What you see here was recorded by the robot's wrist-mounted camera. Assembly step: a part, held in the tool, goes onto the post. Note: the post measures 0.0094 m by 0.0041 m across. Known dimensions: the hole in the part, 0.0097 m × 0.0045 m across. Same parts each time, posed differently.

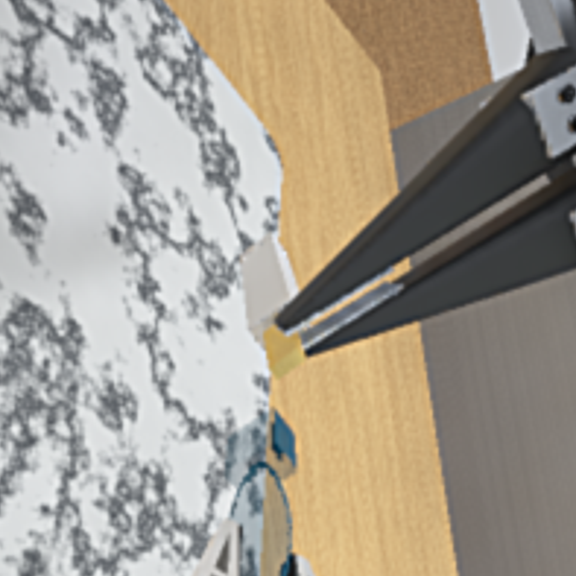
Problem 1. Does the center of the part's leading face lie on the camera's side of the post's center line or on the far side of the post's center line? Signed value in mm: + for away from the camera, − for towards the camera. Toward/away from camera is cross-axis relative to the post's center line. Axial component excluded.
18

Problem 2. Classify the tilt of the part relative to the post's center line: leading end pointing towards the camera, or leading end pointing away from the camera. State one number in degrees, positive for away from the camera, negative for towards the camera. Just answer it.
1.3

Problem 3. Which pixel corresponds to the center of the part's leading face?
(261, 435)

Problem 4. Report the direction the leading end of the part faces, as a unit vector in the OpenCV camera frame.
[0.00, -0.44, 0.90]

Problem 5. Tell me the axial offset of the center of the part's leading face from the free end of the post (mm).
2 mm

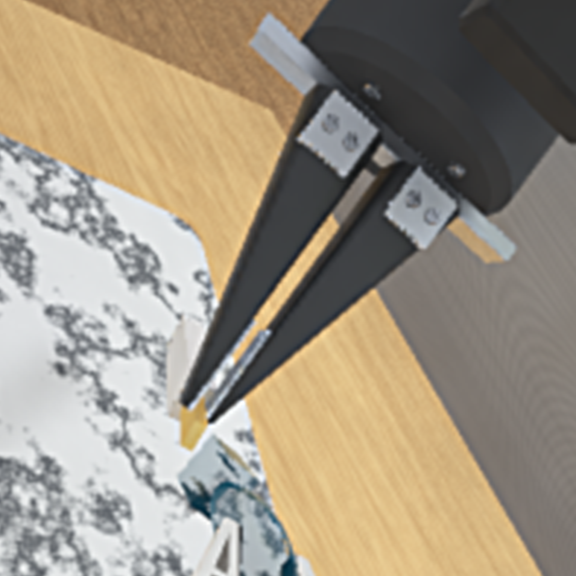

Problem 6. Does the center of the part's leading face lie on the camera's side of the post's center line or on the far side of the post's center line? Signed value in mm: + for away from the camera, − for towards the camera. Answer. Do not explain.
0

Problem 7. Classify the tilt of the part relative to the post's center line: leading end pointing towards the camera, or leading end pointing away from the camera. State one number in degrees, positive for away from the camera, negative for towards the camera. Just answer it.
4.0

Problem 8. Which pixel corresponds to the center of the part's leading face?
(208, 465)

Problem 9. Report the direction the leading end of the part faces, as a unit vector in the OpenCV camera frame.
[-0.25, -0.31, 0.92]

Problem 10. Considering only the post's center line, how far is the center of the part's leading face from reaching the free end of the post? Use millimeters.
Unclear from this far: roughly 9 to 34 mm. A closer look would help.

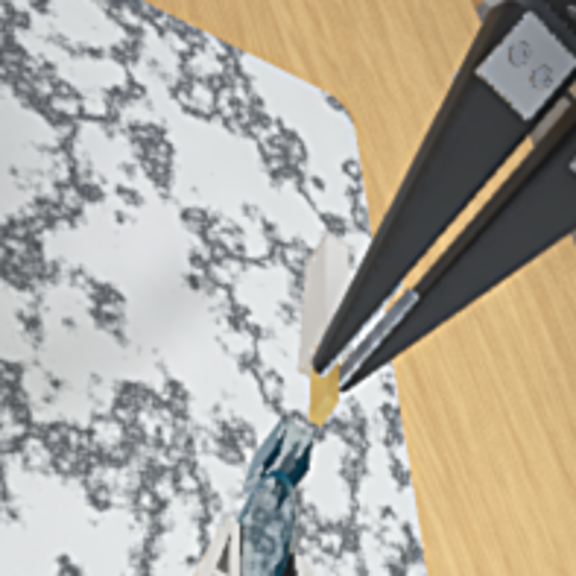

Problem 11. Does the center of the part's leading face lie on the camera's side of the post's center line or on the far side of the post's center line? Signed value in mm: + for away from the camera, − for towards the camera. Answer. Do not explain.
6

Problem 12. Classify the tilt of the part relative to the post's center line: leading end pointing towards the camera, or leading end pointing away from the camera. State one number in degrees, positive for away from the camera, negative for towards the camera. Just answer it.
9.9

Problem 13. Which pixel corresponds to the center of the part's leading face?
(282, 446)

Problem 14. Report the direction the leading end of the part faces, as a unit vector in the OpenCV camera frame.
[0.10, -0.40, 0.91]

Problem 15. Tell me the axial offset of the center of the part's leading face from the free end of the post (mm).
10 mm

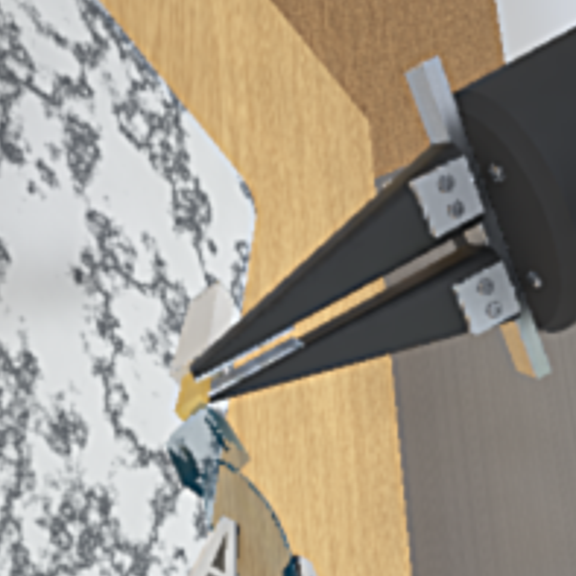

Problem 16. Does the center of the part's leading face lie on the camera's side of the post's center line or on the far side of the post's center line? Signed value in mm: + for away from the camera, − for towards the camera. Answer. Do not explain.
-3

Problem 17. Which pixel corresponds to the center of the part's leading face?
(196, 432)

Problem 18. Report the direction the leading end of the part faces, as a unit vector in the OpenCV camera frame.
[-0.29, -0.45, 0.85]

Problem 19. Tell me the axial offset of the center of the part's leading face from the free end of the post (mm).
24 mm

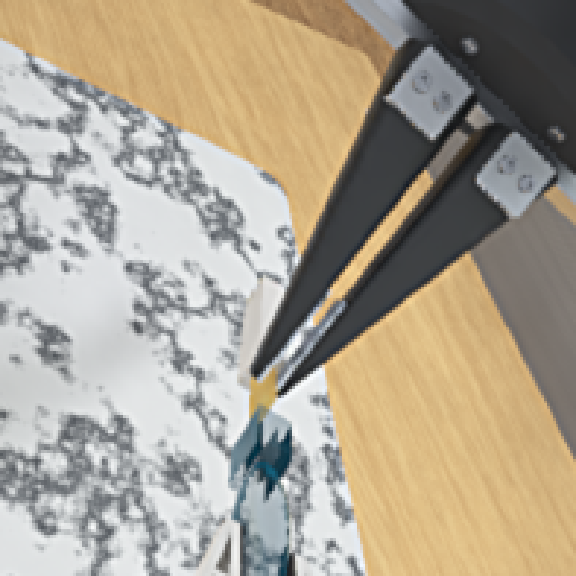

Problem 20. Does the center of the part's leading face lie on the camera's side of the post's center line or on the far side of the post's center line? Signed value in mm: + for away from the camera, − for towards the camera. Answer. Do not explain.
0

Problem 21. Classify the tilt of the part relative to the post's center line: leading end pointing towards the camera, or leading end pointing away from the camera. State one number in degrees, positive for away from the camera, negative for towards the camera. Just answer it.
0.0

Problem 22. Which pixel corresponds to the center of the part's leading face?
(261, 435)

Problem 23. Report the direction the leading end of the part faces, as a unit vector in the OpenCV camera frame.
[0.00, -0.44, 0.90]

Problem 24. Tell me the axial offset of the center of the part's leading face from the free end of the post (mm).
19 mm

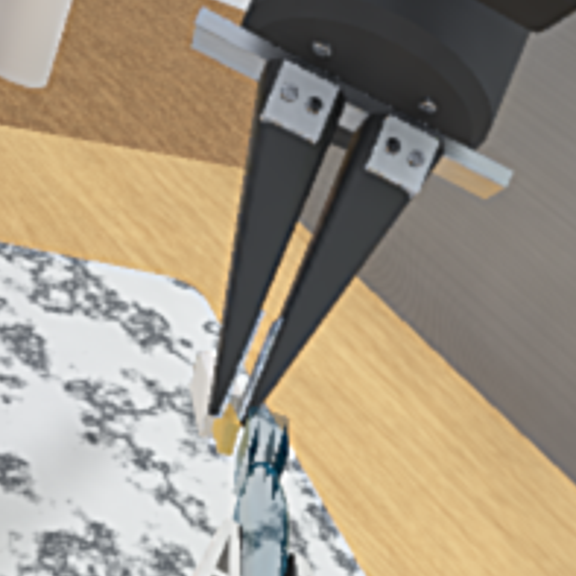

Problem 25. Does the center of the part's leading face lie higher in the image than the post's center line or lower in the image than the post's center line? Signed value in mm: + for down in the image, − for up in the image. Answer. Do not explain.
-3

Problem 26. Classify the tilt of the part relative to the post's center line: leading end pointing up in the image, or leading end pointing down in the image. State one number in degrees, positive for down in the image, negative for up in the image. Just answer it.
-10.7

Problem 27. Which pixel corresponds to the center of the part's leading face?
(261, 435)

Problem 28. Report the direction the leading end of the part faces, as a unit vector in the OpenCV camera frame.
[0.00, -0.44, 0.90]

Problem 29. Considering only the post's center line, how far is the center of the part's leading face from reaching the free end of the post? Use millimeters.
Unclear when looking along the axis: roughly 0 to 20 mm. A side view would settle it.

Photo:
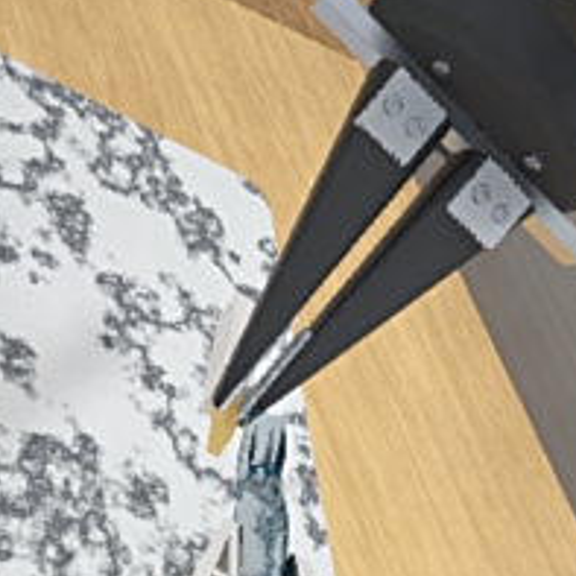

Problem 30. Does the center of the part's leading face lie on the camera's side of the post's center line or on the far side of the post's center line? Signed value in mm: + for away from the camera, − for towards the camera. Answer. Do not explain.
-5

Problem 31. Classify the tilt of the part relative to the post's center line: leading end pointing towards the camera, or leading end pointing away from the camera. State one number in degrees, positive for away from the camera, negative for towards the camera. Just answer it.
0.6

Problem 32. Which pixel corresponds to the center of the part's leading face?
(260, 438)

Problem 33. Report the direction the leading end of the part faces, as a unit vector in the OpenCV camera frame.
[-0.01, -0.44, 0.90]

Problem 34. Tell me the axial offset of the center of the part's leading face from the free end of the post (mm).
5 mm

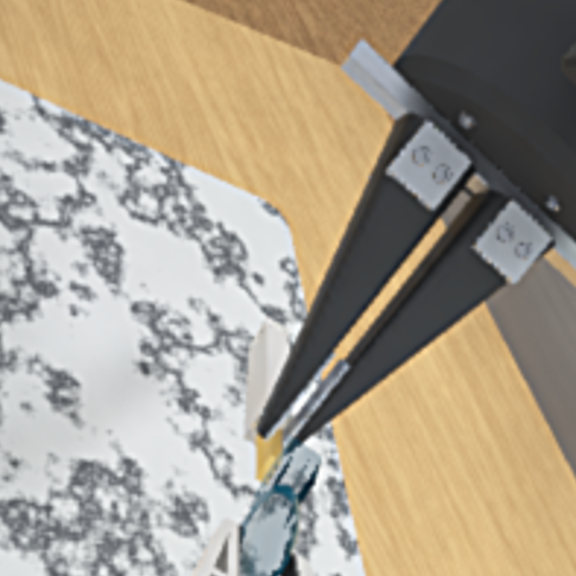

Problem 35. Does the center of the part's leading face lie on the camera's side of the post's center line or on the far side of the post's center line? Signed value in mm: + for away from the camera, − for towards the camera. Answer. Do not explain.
-9

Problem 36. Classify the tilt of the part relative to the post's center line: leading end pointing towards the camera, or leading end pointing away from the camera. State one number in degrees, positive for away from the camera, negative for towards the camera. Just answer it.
9.3

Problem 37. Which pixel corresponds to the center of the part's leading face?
(292, 468)

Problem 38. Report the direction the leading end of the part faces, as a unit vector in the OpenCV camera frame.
[0.14, -0.30, 0.95]

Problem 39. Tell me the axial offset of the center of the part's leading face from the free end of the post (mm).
19 mm
